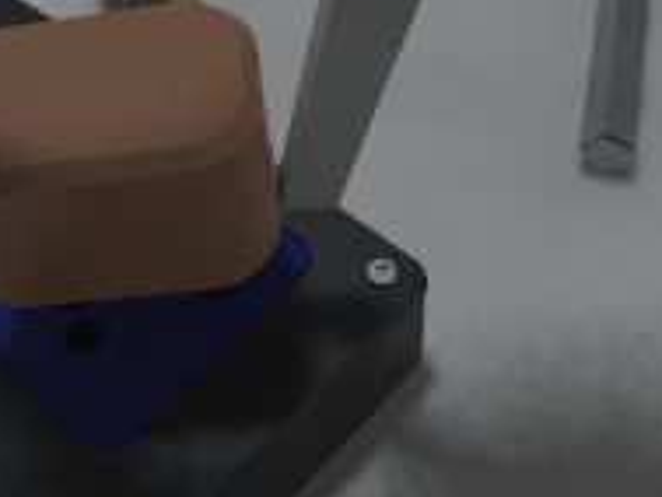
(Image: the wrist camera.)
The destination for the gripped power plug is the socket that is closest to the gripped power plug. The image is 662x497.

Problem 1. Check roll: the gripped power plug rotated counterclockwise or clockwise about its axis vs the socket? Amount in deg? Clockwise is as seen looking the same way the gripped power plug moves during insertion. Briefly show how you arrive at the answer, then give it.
Across its tip, its midline runs from (62, 300) to (231, 284)
Matched to the socket, that would run from (83, 350) to (206, 237)
So it's rolled about 44° clockwise
So: clockwise, 44°
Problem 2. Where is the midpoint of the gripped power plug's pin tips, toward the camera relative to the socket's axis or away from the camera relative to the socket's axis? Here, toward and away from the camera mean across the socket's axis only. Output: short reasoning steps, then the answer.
Tip at (145, 292), socket at (135, 289)
Gap along the axis ≈ 0.2 mm
Pushed straight in, it lands at (146, 293)
Its miss has a component of 7.5 px toward the camera
Scale that way ≈ 6.21 px/mm
Offset = 7.5 / 6.21 = 1.2 mm
So: toward
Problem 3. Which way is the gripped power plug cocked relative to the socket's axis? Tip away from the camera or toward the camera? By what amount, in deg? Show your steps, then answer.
Tip at (145, 292)
30 mm back along its center line: (97, 153)
If it were straight, that would be at (96, 154)
The difference has a component of 0.5 px away from the camera
At about 6.74 px/mm, that's 0.5 / 6.74 = 0.1 mm
Its tail end leans asin(0.1 / 30) = 0° that way
So: 0°
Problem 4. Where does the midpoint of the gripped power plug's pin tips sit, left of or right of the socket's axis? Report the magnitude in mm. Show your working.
Tip at (145, 292), socket at (135, 289)
Gap along the axis ≈ 0.2 mm
Pushed straight in, it lands at (146, 293)
Its miss has a component of 9.2 px right
Scale that way ≈ 7.43 px/mm
Offset = 9.2 / 7.43 = 1.2 mm
So: right, 1.2 mm
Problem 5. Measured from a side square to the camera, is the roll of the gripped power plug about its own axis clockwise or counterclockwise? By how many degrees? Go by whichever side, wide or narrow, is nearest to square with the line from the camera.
clockwise, 16°
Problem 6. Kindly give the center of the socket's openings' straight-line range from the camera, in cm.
14.8 cm
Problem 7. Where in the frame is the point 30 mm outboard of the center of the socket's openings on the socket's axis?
(83, 152)
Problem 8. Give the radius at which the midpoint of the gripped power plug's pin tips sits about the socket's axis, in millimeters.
1.7 mm
